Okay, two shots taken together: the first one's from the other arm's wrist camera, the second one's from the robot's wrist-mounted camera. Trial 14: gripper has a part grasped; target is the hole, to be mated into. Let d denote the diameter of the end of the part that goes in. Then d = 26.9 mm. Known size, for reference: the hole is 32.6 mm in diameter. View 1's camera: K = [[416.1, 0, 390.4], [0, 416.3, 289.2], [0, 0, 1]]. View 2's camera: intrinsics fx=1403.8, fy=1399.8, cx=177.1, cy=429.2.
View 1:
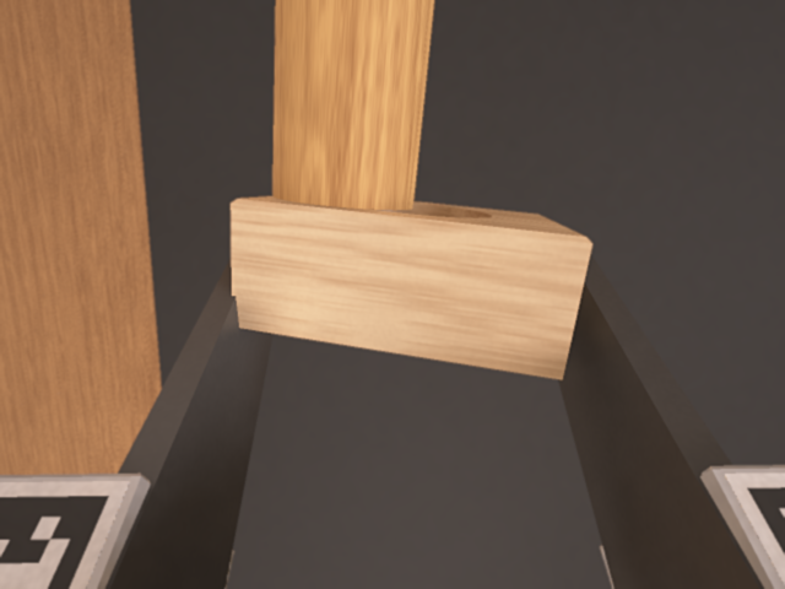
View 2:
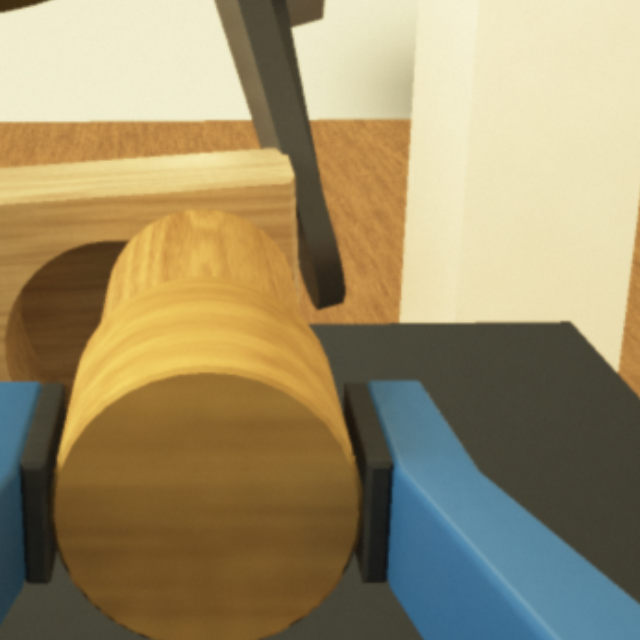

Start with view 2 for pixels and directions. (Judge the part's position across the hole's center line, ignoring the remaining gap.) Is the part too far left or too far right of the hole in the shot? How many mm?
Right, 11.6 mm

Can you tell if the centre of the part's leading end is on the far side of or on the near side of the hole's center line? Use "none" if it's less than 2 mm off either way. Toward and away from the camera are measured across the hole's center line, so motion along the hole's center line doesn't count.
near side
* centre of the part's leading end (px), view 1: [344, 201]
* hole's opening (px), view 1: [412, 207]
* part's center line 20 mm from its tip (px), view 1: [350, 90]
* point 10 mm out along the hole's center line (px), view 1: [417, 156]
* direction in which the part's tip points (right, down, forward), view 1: [-0.09, 0.96, 0.26]
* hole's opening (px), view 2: [117, 349]
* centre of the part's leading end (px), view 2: [201, 302]
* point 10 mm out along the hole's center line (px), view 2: [113, 373]
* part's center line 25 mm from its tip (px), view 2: [202, 359]
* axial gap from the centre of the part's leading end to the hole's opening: 0.0002 m
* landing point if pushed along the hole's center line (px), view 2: [201, 301]
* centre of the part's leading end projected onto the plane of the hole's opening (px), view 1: [344, 202]
